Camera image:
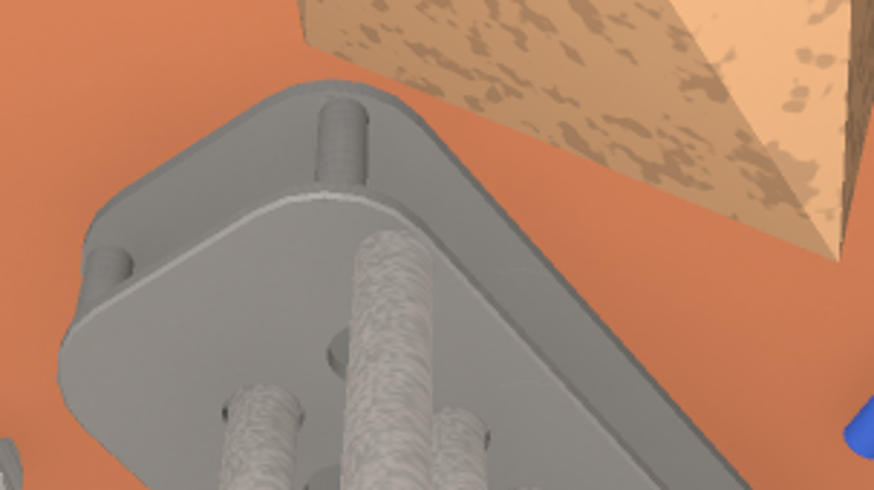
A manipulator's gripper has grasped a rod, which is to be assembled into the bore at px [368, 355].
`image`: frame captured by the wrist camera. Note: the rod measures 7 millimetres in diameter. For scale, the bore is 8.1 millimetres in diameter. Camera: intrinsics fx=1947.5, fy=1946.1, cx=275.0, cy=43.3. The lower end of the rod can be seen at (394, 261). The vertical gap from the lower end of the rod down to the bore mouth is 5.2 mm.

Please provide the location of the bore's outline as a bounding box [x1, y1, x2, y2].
[327, 323, 410, 387]
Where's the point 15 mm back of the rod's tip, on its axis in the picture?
(390, 372)
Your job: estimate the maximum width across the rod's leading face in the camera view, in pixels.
78
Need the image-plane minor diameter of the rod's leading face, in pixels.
61
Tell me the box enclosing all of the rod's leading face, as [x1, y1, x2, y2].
[355, 229, 433, 291]
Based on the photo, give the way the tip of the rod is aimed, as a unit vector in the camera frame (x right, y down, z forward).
[0.07, -0.53, 0.85]
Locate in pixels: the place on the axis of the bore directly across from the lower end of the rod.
(368, 392)
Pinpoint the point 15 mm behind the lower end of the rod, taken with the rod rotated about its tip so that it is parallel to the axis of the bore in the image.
(393, 372)
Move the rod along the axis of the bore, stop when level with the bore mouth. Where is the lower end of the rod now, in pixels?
(394, 226)
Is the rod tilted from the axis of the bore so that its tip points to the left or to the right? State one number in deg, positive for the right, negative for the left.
1
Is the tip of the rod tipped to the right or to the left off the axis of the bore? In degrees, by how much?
1° right
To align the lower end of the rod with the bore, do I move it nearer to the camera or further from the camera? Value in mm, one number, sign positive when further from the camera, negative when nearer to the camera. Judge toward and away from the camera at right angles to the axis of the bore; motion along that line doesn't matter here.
16
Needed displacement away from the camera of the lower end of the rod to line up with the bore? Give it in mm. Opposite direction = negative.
16
